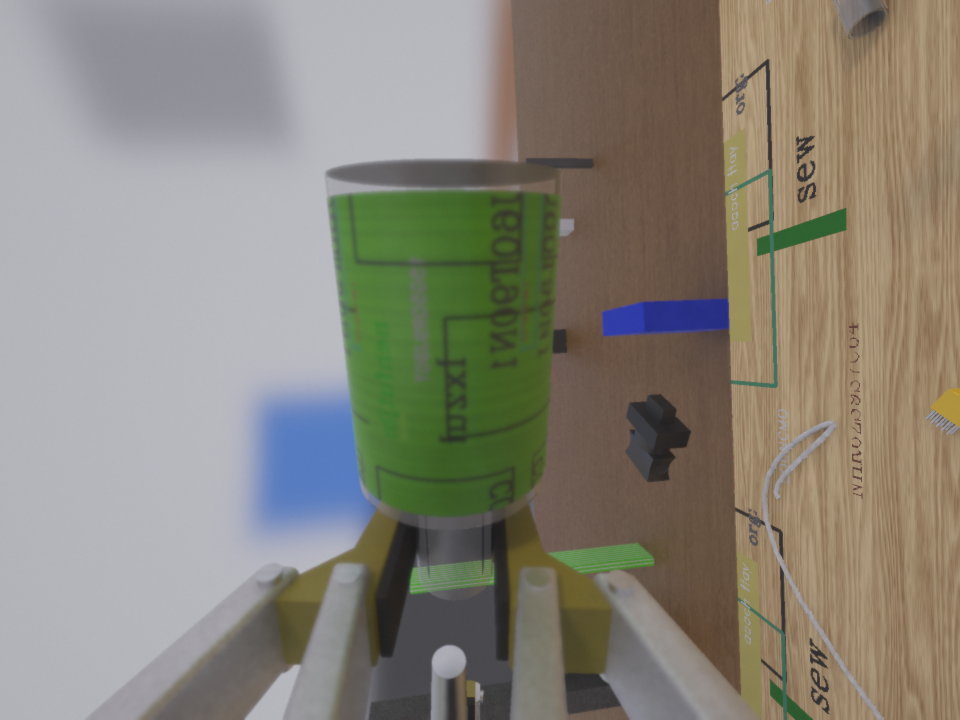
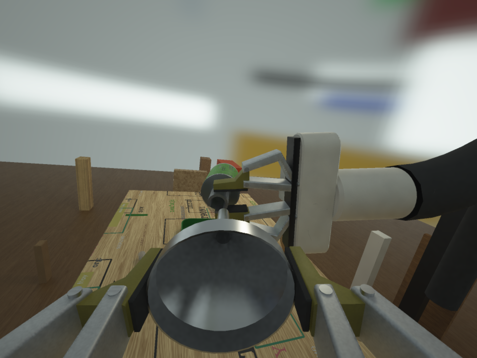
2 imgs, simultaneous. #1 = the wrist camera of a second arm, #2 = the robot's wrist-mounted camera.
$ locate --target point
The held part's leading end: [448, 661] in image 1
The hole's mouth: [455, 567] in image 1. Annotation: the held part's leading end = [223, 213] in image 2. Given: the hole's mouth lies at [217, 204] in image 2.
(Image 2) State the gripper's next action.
Tilt the held part's tail end 3° left, pivoting on its leading end. Move the held part 7 mm left and 4 mm farther from the camera. Then guide it straight in.

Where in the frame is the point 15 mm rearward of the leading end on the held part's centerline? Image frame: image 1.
[449, 702]

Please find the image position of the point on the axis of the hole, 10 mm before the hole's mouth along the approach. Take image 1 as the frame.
[456, 595]

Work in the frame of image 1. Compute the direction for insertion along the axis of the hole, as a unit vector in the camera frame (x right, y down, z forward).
[-0.01, -0.95, -0.32]

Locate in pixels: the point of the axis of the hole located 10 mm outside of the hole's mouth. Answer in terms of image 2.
[216, 208]

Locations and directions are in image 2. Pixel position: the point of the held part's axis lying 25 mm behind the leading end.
[223, 227]

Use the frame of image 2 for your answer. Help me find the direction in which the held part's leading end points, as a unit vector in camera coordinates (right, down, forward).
[-0.05, -0.25, 0.97]

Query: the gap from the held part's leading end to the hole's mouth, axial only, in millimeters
25

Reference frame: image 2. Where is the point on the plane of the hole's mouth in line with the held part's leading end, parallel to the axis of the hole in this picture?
[225, 202]

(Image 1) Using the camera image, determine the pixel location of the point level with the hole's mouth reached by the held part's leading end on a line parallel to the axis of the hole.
[446, 591]

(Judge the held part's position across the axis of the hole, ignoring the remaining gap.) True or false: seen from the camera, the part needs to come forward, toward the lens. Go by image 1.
False
